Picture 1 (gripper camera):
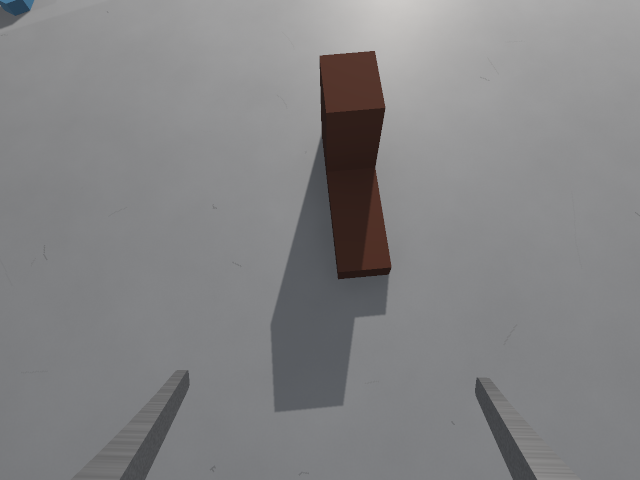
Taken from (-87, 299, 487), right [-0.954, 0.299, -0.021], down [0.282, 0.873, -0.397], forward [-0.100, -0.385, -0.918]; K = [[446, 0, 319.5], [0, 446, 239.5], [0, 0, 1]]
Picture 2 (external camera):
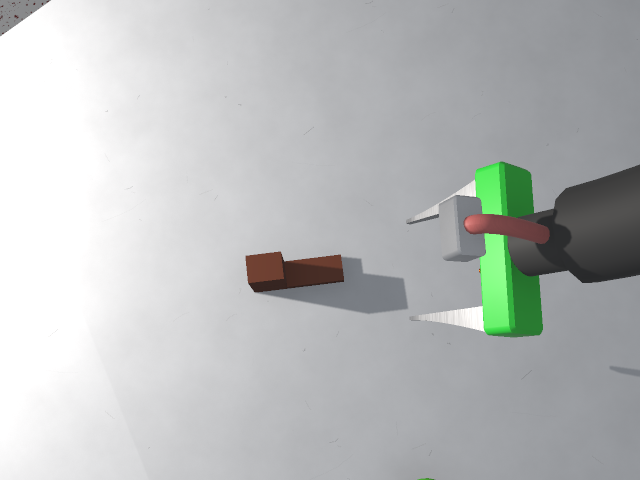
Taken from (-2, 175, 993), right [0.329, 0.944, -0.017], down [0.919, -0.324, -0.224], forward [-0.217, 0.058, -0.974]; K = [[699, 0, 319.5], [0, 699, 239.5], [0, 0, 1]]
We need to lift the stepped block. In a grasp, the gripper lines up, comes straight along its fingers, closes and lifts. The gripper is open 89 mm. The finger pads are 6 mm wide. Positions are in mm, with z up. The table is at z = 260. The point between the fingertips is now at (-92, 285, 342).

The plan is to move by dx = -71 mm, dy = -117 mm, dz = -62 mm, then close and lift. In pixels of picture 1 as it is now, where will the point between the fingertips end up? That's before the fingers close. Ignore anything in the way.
(387, 141)

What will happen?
It's held firmly, and lifts cleanly.

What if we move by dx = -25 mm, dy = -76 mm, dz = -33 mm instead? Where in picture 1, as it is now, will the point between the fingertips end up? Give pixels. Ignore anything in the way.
(331, 202)

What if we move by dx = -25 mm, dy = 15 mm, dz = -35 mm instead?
(406, 408)

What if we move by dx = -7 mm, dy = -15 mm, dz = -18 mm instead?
(337, 338)

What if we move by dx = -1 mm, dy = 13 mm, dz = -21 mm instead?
(344, 425)
